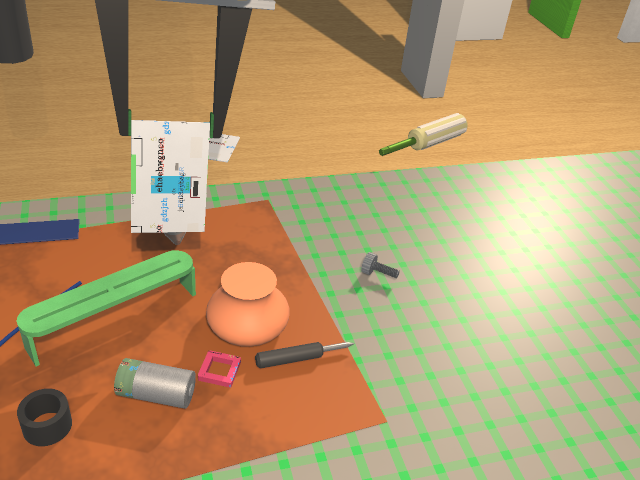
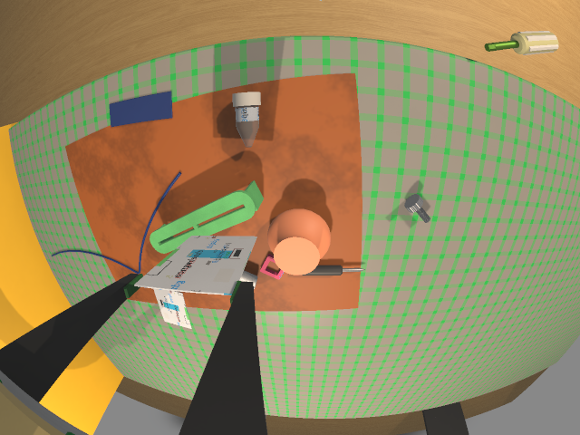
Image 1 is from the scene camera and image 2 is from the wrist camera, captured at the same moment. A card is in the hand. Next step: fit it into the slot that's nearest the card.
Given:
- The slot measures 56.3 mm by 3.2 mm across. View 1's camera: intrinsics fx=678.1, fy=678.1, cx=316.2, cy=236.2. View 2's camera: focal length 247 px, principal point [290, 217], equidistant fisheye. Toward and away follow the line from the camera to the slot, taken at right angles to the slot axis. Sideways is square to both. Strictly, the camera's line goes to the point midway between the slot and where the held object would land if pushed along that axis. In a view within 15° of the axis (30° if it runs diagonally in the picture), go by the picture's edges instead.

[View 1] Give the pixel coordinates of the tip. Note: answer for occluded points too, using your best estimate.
[168, 232]
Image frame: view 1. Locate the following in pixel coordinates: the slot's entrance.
[147, 273]
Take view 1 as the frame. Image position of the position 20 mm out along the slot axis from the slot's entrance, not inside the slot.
[145, 254]
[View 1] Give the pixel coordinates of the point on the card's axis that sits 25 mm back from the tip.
[169, 201]
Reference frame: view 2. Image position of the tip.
[223, 236]
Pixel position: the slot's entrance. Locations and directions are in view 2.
[218, 216]
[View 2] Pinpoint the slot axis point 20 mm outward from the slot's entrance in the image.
[211, 226]
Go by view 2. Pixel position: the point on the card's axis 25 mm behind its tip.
[214, 247]
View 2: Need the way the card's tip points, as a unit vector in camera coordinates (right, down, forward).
[0.00, -0.23, 0.97]
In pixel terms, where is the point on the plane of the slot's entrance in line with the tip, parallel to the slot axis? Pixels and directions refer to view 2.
[236, 216]
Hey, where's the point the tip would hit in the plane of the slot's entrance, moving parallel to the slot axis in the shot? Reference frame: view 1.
[170, 269]
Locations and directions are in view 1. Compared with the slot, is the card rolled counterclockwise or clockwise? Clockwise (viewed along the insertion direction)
Clockwise
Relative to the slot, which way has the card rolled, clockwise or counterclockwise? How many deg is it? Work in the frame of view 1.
24° clockwise
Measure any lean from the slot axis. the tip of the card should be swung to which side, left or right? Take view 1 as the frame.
right
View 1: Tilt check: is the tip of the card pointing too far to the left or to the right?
left
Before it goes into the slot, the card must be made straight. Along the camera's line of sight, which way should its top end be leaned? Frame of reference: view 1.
Toward the camera
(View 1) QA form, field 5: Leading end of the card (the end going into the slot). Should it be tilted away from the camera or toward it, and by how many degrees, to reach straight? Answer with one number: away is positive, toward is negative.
12°
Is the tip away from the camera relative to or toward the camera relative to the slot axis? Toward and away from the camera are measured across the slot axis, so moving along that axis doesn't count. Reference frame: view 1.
Away
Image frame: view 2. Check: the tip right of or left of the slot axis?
Right
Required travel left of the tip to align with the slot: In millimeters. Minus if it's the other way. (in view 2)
13.1
